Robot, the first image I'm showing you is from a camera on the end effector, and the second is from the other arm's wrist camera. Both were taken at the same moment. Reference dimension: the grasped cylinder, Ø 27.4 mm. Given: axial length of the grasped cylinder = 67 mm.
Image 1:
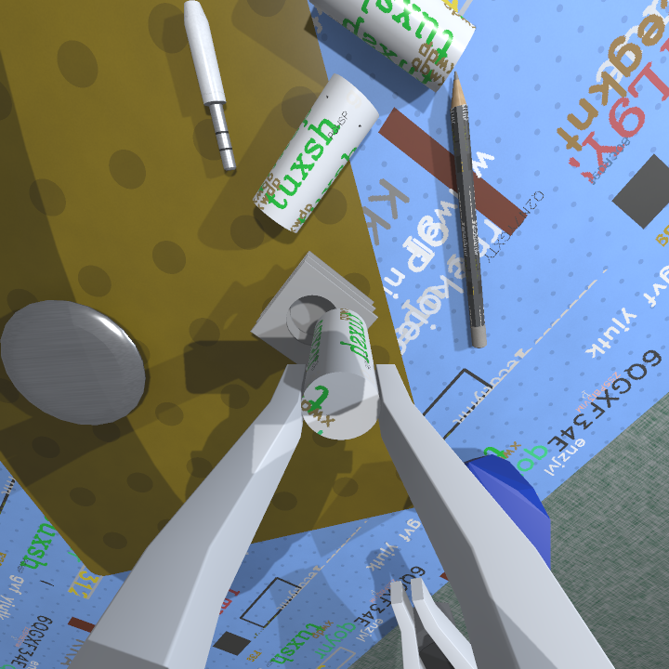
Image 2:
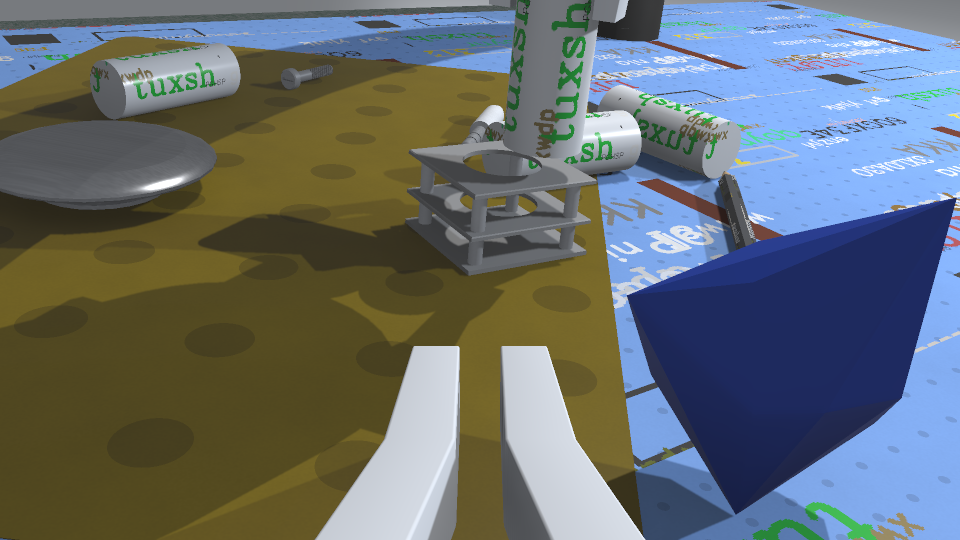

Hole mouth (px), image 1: (313, 321)
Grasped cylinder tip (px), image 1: (340, 333)
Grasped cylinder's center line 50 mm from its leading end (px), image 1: (340, 382)
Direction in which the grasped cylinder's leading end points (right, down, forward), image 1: [0.00, -0.37, 0.93]
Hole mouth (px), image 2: (502, 162)
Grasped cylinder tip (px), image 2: (541, 145)
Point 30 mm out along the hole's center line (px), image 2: (510, 79)
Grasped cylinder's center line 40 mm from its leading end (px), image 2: (555, 28)
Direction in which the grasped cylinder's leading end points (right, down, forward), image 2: [-0.08, 0.90, 0.43]
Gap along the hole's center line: 10.0 mm
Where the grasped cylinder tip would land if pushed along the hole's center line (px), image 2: (538, 172)
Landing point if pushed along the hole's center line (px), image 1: (340, 326)

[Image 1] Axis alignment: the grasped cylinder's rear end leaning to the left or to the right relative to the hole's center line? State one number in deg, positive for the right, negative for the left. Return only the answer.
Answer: 0

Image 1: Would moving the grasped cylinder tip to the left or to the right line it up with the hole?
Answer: Left

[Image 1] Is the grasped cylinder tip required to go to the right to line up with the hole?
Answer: No
